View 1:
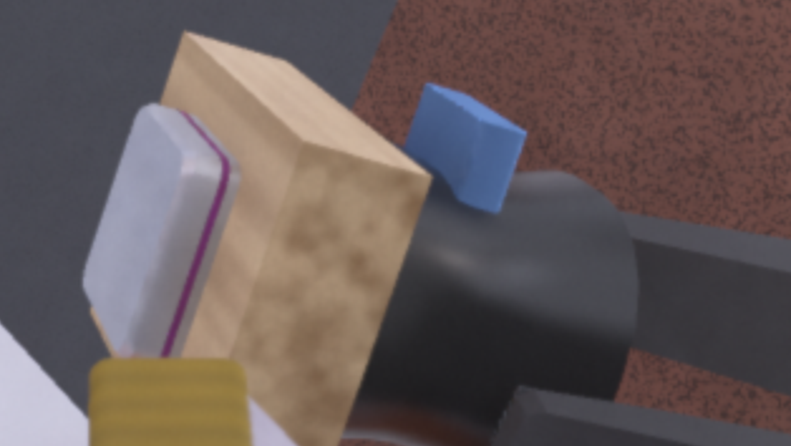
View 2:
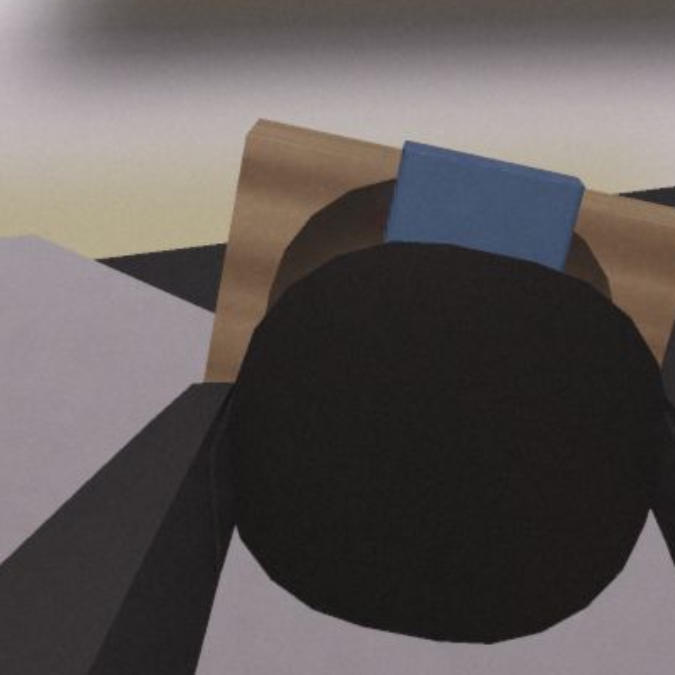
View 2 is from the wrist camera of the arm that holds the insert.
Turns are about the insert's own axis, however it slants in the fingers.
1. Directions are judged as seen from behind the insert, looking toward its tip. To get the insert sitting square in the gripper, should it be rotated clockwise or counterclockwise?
Counterclockwise

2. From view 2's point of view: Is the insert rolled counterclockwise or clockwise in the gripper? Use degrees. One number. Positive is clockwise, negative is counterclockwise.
+13

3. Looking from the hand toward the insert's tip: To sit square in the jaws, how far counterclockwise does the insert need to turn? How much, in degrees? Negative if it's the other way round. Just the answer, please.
+13

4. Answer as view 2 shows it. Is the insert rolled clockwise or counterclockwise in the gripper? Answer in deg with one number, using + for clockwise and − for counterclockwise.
+13
